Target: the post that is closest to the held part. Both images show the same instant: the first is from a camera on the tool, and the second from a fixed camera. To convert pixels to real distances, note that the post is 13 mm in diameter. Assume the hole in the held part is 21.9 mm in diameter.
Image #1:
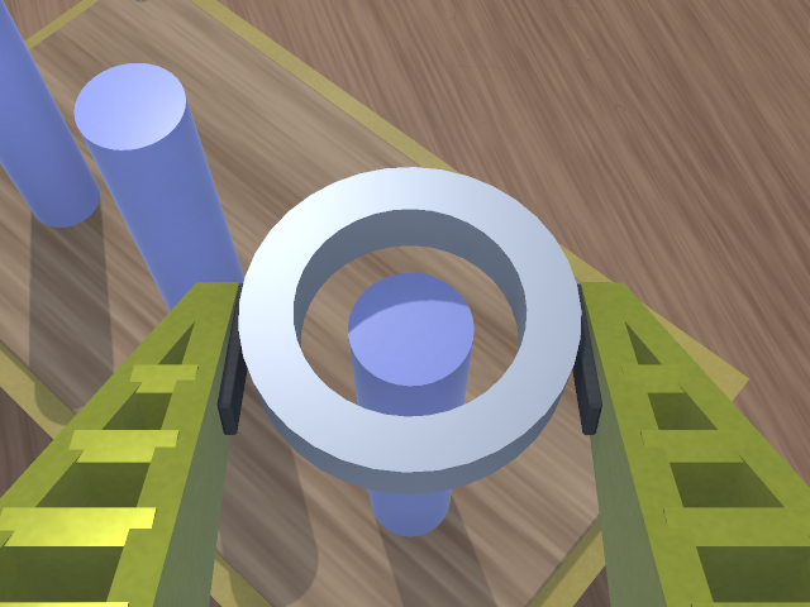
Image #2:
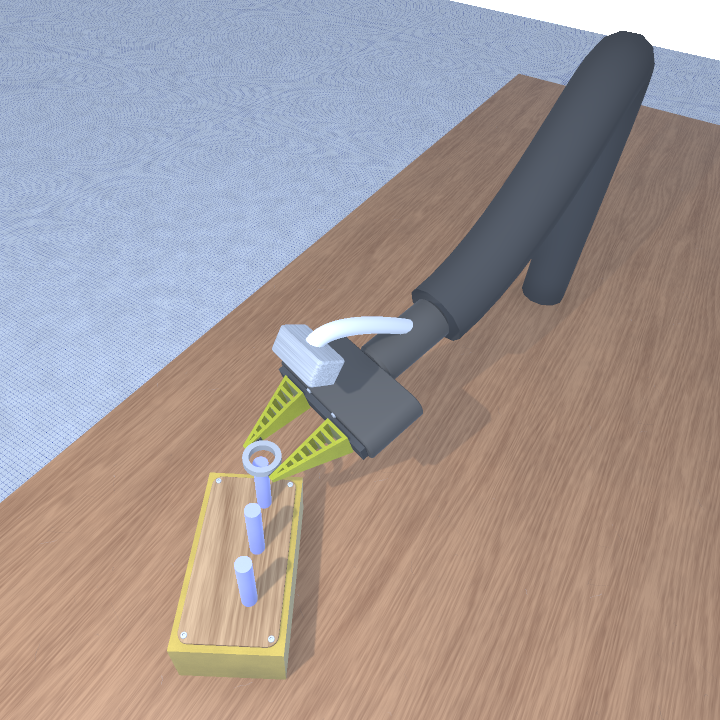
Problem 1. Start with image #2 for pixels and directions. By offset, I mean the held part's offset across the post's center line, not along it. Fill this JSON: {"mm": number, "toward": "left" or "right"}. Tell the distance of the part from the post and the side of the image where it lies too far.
{"mm": 1.8, "toward": "right"}

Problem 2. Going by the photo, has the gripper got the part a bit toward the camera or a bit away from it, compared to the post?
A bit away from the camera, 0.8 mm.

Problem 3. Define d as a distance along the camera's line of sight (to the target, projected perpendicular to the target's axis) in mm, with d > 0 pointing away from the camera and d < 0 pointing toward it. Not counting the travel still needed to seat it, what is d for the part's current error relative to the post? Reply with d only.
0.8
